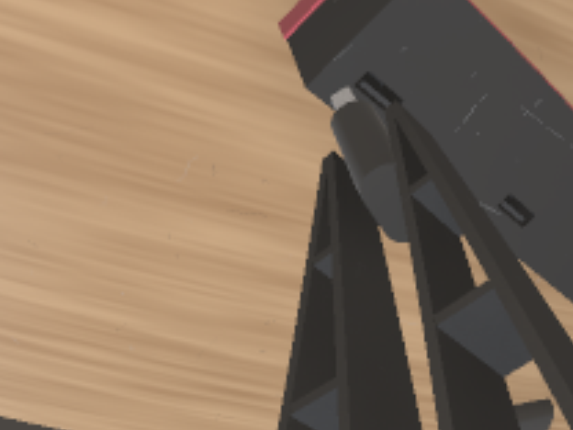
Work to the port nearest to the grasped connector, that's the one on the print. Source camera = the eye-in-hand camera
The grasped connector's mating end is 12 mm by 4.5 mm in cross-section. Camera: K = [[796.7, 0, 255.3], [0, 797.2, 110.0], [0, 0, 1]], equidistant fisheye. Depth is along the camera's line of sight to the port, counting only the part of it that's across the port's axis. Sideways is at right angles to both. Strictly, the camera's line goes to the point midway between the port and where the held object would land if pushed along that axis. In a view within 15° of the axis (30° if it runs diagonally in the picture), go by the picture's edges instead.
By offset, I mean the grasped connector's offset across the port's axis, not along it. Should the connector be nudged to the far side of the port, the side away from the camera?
Yes
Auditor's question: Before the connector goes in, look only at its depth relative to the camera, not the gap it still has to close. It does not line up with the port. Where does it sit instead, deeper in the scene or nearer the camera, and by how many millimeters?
Nearer the camera, 4.7 mm
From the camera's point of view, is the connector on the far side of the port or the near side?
The near side
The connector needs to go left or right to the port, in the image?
Right
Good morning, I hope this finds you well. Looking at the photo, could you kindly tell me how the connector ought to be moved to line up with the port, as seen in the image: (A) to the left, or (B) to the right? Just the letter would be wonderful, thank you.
B
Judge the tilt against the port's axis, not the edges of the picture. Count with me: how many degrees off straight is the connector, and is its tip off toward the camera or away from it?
4.1 degrees, away from the camera.
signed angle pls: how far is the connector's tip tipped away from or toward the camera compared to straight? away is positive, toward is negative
+4.1°
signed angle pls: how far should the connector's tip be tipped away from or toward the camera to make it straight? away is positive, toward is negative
-4.1°
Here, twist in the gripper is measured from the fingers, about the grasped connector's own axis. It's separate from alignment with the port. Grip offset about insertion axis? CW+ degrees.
+13.7°
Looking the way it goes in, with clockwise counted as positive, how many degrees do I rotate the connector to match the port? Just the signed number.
-16.2
